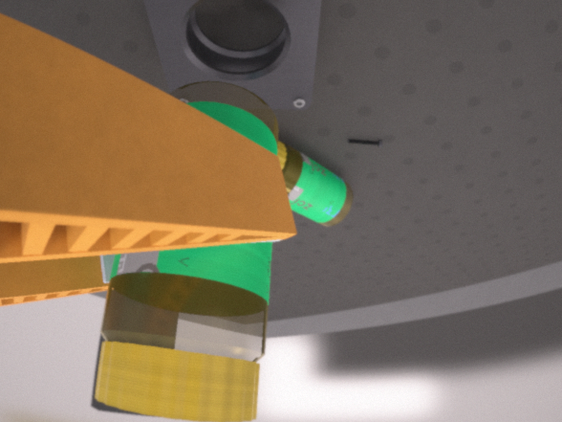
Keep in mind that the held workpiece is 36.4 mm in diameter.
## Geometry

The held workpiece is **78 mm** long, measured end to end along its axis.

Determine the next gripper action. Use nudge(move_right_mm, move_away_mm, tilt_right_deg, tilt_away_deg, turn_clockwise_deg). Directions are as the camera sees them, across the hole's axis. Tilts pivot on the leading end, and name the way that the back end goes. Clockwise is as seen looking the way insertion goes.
nudge(-0.5, 0.1, 0, 0, 0)

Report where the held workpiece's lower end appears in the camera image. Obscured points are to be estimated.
[217, 123]

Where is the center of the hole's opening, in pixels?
[234, 39]

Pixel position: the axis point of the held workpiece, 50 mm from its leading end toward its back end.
[189, 287]

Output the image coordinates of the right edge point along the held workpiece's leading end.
[270, 133]

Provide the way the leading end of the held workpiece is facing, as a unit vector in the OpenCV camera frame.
[0.06, -0.90, 0.44]

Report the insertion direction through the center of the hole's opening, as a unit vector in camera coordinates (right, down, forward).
[0.06, -0.90, 0.44]

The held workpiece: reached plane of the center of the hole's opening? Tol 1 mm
no

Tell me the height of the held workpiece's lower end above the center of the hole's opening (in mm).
46.3 mm

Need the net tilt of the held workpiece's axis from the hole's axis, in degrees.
0°
